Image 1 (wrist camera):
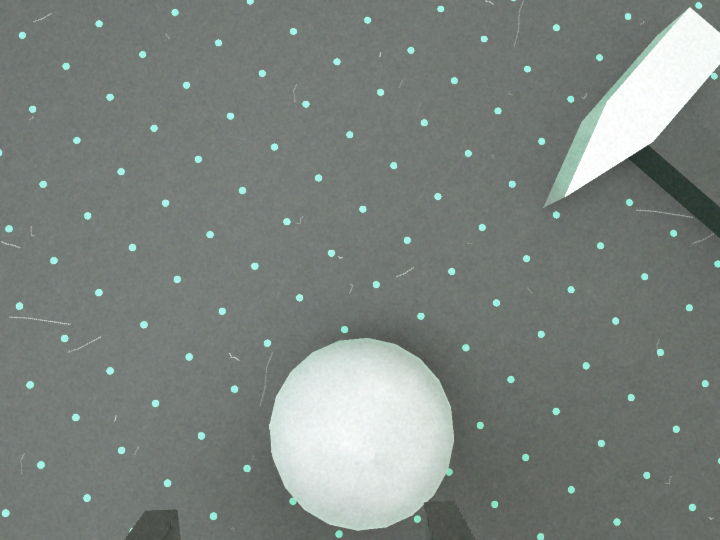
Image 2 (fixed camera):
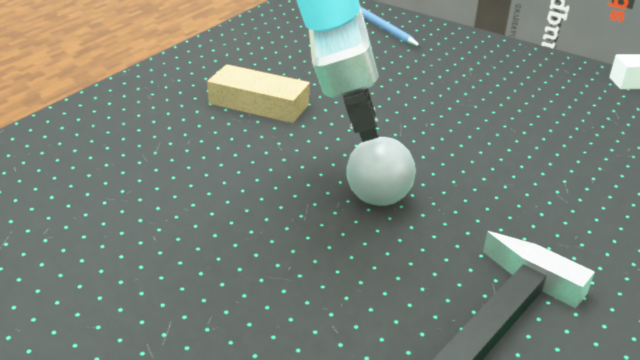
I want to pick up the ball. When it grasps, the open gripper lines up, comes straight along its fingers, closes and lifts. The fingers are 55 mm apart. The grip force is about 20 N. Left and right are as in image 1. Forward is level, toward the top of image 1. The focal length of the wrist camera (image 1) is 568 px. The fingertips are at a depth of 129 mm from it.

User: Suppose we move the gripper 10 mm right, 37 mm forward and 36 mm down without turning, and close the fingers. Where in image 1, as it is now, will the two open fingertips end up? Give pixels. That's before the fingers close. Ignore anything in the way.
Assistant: (252, 354) and (438, 350)

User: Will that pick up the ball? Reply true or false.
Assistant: false

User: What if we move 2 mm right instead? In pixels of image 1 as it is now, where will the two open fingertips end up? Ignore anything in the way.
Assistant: (191, 532) and (432, 524)

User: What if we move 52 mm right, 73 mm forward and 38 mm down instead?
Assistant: (391, 235) and (569, 233)

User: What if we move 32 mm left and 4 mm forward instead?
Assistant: (38, 518) and (284, 510)

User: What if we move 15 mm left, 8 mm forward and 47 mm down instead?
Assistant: (176, 446) and (354, 441)
